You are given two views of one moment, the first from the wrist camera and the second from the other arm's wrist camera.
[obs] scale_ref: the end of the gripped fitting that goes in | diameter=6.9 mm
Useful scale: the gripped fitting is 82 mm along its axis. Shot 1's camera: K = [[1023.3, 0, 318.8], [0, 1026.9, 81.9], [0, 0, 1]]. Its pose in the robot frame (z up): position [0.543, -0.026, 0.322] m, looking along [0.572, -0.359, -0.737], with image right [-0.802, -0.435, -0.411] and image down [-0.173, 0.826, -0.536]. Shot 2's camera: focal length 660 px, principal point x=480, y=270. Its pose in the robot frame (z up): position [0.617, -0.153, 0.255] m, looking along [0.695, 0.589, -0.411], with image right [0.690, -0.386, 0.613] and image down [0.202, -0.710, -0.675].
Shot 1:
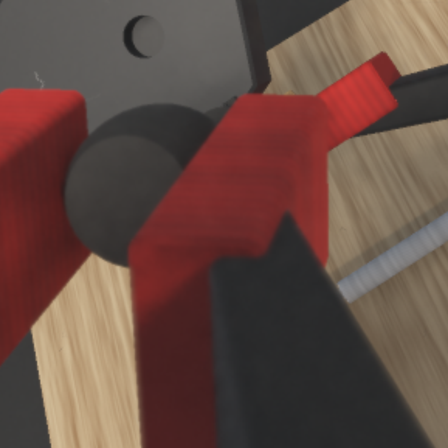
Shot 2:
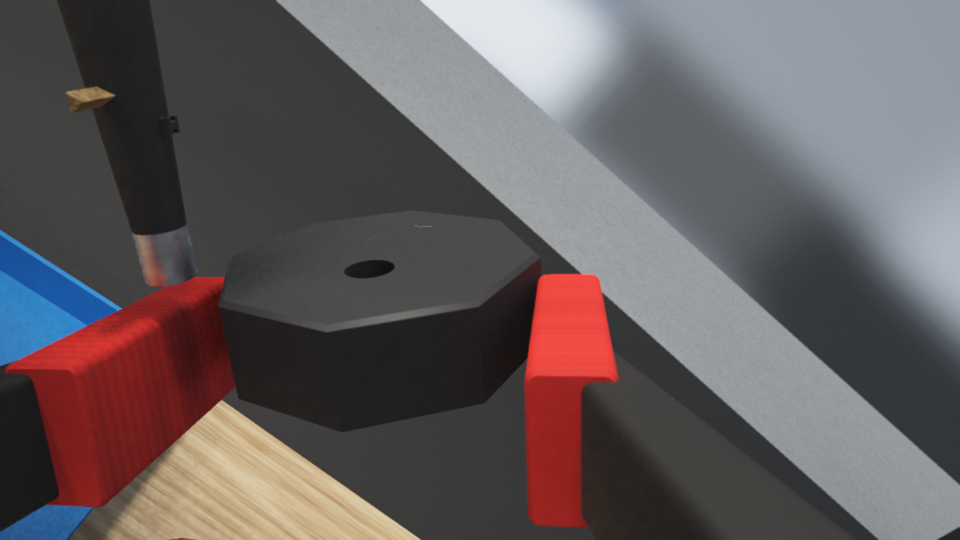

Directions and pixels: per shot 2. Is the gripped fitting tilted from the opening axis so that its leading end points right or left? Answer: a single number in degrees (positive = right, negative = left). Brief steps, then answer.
Leading end at x=171, y=277
30 mm back along its center line: x=117, y=54
If it were straight, that would be at x=117, y=54
The difference has a component of 0.0 px right
At about 8.87 px/mm, that's 0.0 / 8.87 = 0.0 mm
Its rear end leans asin(0.0 / 30) = 0° that way
So: 0
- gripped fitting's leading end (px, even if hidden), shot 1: x=271, y=115
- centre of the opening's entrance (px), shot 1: x=143, y=36
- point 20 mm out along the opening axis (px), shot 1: x=107, y=39
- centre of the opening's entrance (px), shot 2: x=369, y=268
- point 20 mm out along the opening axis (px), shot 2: x=353, y=140
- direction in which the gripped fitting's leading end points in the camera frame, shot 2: [0.05, 0.93, 0.36]
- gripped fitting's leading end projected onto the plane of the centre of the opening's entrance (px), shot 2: x=177, y=302
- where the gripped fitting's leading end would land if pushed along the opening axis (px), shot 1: x=275, y=113
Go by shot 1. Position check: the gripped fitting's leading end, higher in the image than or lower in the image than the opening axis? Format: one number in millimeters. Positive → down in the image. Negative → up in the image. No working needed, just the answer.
13.6
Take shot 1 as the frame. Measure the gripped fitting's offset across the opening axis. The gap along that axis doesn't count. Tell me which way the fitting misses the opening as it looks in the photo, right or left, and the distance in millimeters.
Right, 24.2 millimeters
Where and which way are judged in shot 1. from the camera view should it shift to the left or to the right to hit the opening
to the left
